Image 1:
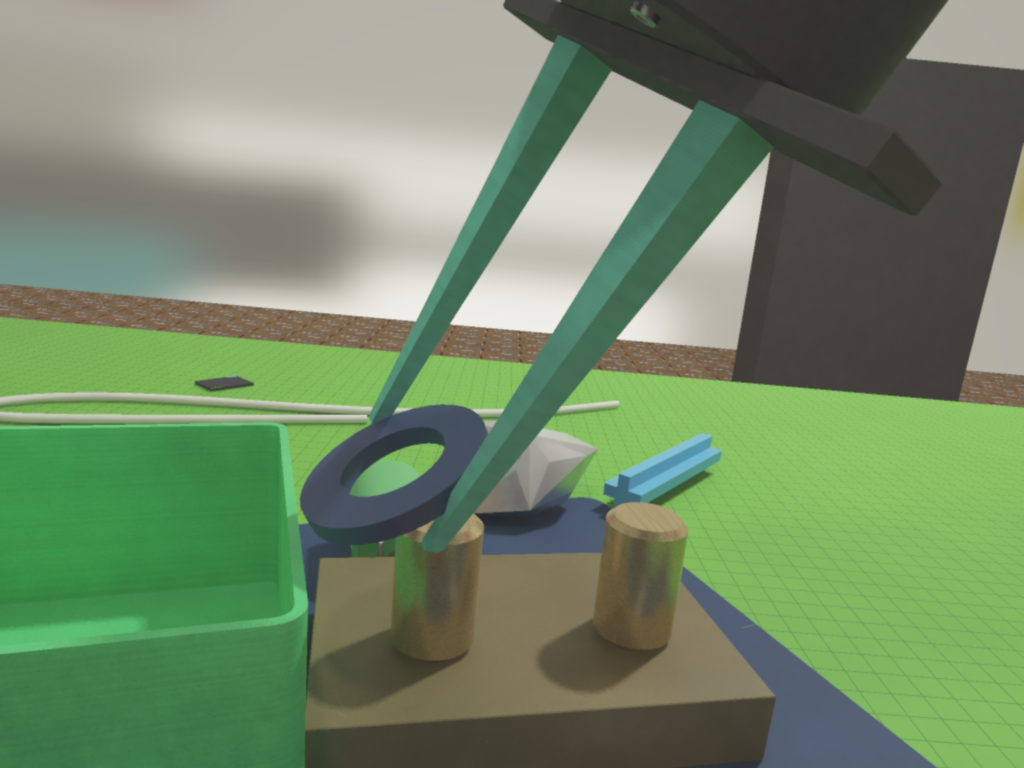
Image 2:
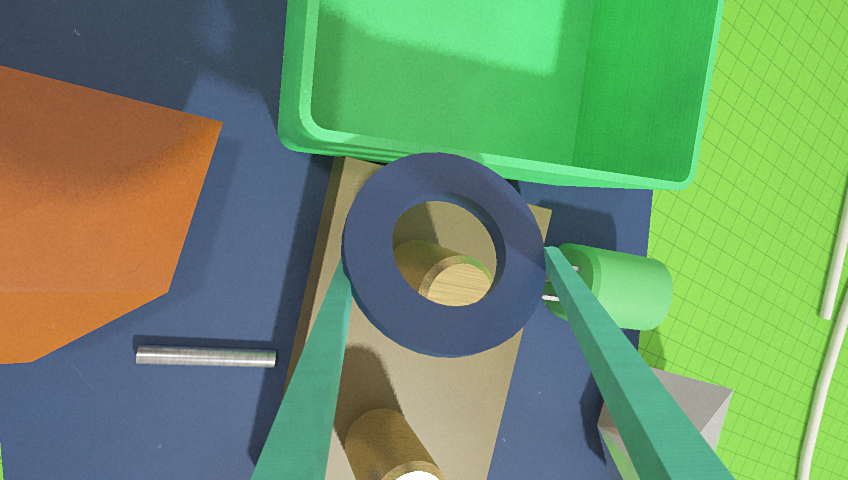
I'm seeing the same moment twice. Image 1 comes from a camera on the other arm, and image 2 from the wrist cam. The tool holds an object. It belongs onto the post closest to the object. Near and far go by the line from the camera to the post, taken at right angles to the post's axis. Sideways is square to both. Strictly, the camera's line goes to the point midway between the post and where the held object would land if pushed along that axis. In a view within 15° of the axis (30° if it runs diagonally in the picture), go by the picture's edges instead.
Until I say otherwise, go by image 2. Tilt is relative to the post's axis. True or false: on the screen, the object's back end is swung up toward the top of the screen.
True
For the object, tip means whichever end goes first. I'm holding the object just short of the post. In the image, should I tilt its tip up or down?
Up
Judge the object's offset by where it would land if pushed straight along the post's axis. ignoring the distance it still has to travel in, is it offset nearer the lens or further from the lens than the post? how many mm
nearer the lens, 19.3 mm
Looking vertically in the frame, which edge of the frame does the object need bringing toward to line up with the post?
The bottom edge
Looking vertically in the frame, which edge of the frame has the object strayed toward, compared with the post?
The top edge
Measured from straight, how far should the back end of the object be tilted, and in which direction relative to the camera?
15°, away from the camera
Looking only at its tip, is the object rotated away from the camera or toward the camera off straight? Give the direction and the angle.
Away from the camera, 15°
